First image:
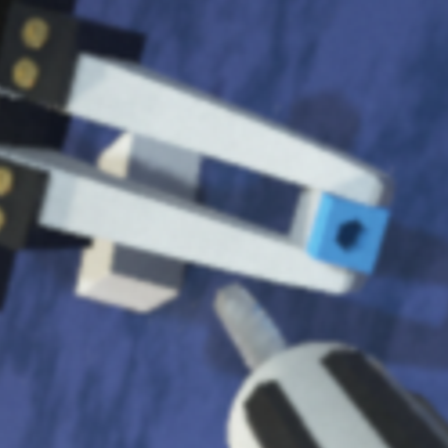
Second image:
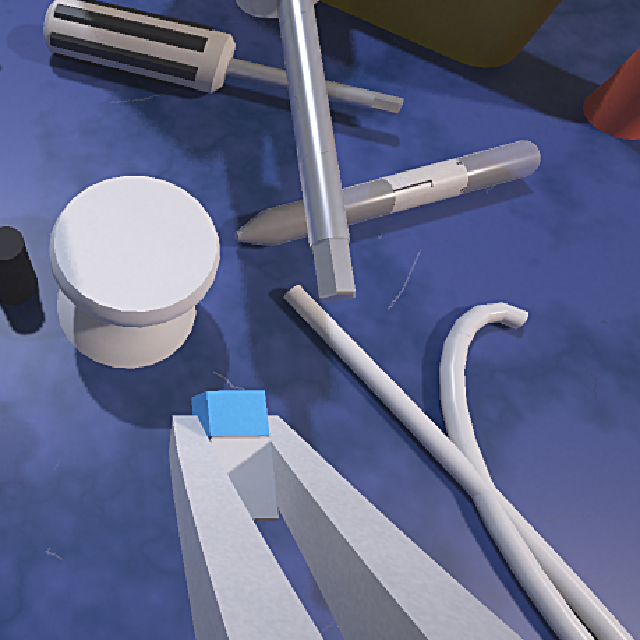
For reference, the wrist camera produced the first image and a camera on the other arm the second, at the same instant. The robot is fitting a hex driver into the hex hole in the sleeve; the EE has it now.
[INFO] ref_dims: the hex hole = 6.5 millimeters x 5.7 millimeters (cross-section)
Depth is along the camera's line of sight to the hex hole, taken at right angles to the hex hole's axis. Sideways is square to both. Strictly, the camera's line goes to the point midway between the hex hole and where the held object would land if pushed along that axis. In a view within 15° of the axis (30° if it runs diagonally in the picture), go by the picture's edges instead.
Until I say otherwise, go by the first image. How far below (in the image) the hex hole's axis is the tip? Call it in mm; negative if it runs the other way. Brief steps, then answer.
Tip at x=232, y=301, hex hole at x=351, y=236
Gap along the axis ≈ 13.6 mm
Pushed straight in, it lands at x=220, y=284
Its miss has a component of 47.4 px toward the bottom of the picture
Scale that way ≈ 5.56 px/mm
Offset = 47.4 / 5.56 = 8.5 mm
Final answer: 8.5
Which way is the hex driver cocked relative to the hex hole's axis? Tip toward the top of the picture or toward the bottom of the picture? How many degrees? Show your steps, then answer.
Tip at x=232, y=301
50 mm back along its center line: x=288, y=385
If it were straight, that would be at x=289, y=384
The difference has a component of 1.6 px toward the bottom of the picture
At about 7.14 px/mm, that's 1.6 / 7.14 = 0.2 mm
Its back end leans asin(0.2 / 50) = 0° that way
Final answer: 0°
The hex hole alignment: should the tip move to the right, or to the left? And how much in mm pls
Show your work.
Tip at x=232, y=301, hex hole at x=351, y=236
Gap along the axis ≈ 13.6 mm
Pushed straight in, it lands at x=220, y=284
Its miss has a component of 129.0 px to the left
Scale that way ≈ 5.59 px/mm
Offset = 129.0 / 5.59 = 23.1 mm
Final answer: 23.1 mm right
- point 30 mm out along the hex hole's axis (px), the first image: x=397, y=270
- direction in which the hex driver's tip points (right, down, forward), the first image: [-0.03, -0.31, 0.95]
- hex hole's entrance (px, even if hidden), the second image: x=226, y=394
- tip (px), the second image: x=337, y=298
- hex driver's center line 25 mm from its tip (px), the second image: x=318, y=167
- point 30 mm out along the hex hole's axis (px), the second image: x=213, y=255
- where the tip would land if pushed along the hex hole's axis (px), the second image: x=349, y=377
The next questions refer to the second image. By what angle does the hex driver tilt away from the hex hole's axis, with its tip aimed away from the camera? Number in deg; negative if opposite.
0
